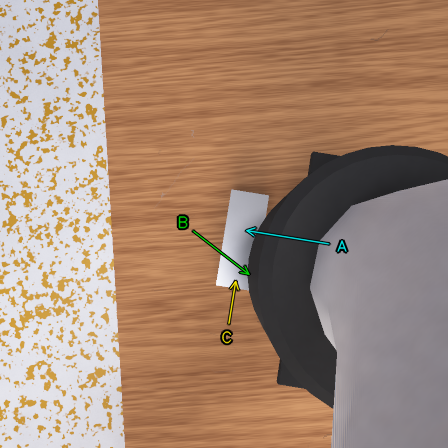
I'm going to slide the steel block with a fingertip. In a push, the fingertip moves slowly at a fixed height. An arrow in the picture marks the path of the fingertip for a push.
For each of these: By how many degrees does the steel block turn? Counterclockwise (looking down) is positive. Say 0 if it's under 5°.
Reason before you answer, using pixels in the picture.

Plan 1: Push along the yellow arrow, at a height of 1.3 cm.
Center of mass: [241, 240]
Path: [228, 323] to [235, 281]
The line of the push goes through the center of mass.
That leaves almost no lever to turn it.
Answer: 0
